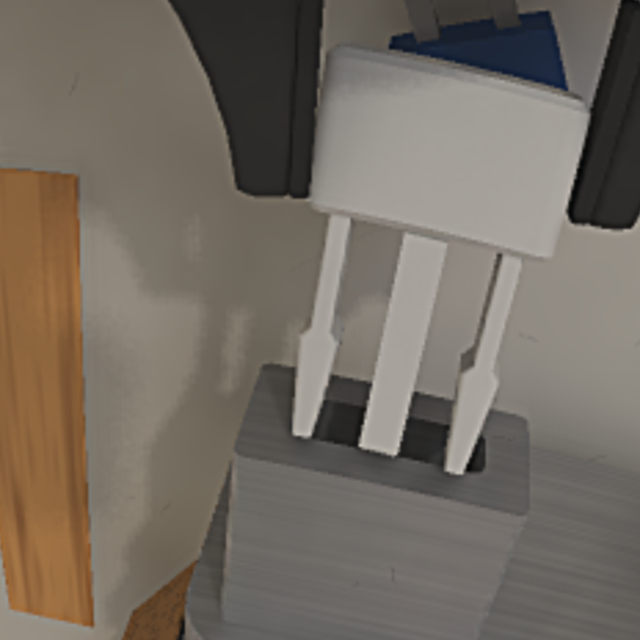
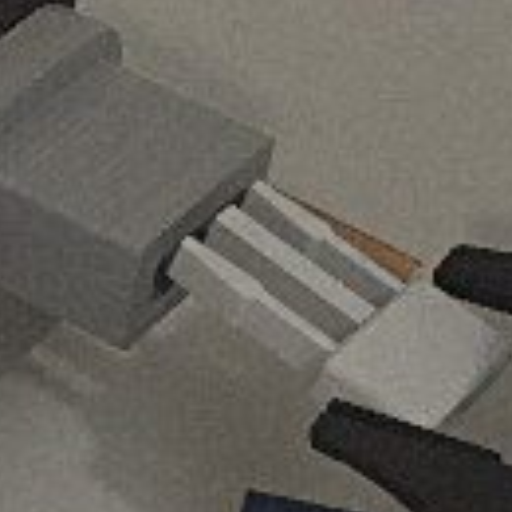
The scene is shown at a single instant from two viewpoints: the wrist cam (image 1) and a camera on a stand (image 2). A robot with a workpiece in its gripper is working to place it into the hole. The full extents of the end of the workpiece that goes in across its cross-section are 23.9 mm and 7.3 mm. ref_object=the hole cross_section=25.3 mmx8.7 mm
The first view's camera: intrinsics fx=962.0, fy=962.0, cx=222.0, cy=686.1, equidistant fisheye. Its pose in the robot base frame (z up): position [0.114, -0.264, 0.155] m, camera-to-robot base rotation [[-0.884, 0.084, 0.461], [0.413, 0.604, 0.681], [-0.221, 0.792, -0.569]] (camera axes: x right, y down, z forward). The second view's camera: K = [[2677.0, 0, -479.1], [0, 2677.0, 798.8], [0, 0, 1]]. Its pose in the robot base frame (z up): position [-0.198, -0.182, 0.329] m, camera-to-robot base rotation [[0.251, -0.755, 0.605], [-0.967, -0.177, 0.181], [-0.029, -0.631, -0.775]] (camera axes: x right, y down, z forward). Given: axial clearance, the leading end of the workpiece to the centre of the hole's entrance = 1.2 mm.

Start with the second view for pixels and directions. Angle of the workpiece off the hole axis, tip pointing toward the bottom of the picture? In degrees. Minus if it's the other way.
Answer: -9
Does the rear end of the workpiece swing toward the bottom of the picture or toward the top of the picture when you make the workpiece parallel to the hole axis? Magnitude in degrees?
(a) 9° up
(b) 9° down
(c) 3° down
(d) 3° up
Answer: a
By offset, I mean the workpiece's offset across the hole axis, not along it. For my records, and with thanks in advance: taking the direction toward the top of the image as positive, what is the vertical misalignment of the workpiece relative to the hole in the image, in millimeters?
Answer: +3.3 mm
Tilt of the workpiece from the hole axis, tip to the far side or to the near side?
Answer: near side
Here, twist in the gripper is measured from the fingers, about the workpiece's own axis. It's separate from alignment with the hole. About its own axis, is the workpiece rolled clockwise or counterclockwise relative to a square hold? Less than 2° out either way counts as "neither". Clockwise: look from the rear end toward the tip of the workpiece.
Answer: clockwise
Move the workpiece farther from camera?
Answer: Yes
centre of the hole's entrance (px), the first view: (389,433)
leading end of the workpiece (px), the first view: (380,441)
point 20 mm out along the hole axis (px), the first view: (418,302)
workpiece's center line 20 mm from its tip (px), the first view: (413,293)
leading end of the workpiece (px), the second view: (213,226)
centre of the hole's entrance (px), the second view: (199,244)
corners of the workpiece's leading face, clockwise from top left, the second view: (181,242), (260,178), (243,212), (165,275)
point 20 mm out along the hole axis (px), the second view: (310,299)
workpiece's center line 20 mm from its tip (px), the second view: (316,302)
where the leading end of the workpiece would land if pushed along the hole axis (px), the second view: (206,223)
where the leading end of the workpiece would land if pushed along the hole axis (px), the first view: (378,448)
